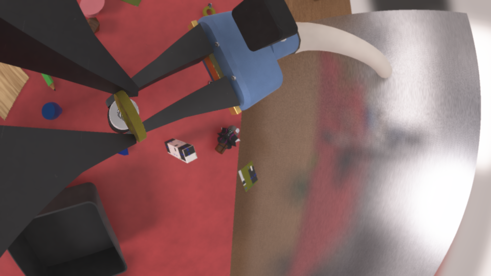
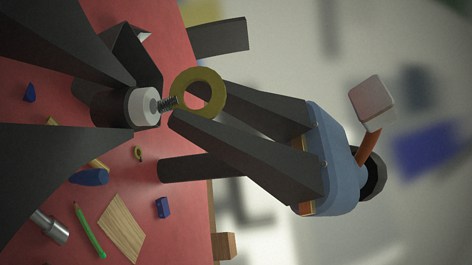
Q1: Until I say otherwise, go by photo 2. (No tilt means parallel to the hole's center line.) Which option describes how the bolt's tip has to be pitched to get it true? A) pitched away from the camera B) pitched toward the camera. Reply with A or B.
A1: A
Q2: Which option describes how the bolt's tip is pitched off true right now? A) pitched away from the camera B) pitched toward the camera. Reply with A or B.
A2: B
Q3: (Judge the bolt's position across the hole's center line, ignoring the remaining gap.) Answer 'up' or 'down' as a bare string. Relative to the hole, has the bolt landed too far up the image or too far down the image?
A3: down
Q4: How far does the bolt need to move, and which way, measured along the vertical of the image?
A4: 1.0 mm toward the top
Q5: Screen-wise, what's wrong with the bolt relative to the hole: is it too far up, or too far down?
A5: It's too far down on the screen.
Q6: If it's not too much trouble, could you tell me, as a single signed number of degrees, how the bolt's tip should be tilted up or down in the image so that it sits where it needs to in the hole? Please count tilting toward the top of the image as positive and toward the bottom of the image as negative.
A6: +15°
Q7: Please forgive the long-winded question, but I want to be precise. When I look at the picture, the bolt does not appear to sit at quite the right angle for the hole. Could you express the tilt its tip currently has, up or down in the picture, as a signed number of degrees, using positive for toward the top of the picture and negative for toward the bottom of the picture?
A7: -15°
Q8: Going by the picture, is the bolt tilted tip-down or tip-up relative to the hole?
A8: tip-down
